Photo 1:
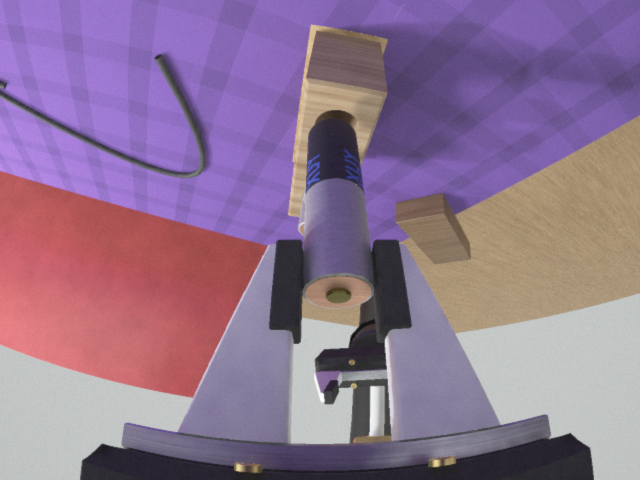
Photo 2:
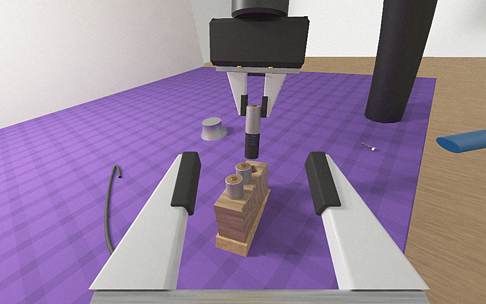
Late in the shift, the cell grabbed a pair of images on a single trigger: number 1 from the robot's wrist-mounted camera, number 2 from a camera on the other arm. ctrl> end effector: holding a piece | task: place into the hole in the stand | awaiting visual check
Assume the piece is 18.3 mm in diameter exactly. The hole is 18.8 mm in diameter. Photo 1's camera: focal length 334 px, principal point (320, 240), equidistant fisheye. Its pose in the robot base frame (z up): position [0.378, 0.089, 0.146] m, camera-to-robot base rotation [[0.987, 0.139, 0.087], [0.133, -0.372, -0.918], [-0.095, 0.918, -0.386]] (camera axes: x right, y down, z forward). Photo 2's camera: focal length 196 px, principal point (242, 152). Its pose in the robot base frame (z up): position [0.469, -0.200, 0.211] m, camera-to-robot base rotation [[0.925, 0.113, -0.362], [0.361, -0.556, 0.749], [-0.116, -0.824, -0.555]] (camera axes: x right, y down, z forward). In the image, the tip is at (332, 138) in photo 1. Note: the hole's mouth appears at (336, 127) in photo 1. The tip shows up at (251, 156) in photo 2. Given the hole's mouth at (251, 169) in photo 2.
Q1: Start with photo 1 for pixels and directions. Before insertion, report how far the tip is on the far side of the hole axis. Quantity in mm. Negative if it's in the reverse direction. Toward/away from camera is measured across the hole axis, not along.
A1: -6.7
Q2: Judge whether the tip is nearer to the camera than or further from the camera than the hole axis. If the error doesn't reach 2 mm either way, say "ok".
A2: nearer
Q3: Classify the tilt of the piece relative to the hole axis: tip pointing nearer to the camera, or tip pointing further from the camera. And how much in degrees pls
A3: further, 8 degrees
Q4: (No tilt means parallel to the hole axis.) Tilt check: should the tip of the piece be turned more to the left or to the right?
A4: right
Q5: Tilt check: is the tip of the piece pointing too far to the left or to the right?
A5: left
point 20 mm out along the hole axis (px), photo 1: (334, 160)
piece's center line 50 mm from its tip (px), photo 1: (336, 245)
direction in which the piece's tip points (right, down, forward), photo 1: [0.00, -0.79, 0.61]
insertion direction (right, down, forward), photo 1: [0.08, -0.86, 0.50]
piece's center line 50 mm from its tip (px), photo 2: (253, 118)
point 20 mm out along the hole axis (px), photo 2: (251, 155)
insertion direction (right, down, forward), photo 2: [0.07, 0.89, 0.46]
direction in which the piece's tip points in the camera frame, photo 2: [-0.04, 0.93, 0.36]
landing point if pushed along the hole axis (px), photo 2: (251, 166)
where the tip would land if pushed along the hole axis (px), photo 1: (334, 114)
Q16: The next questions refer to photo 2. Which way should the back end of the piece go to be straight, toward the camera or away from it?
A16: Toward the camera, by 6°.
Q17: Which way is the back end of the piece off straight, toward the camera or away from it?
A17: Away from the camera, by 6°.
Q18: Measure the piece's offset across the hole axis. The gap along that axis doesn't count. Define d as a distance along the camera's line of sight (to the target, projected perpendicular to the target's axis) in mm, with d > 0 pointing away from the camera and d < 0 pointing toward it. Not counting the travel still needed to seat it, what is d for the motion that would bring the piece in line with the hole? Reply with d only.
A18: -6.9
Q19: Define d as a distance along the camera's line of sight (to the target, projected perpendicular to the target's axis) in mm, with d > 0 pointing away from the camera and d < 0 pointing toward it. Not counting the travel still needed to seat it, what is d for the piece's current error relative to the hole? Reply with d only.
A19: 6.9
